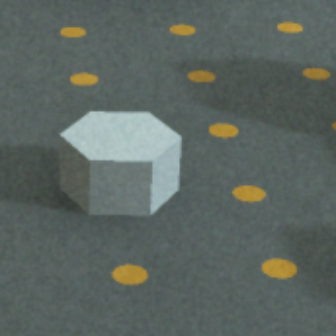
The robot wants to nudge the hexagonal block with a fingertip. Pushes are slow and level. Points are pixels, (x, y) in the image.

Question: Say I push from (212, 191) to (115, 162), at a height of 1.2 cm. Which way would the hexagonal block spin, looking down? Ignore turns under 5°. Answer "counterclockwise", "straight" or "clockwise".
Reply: straight
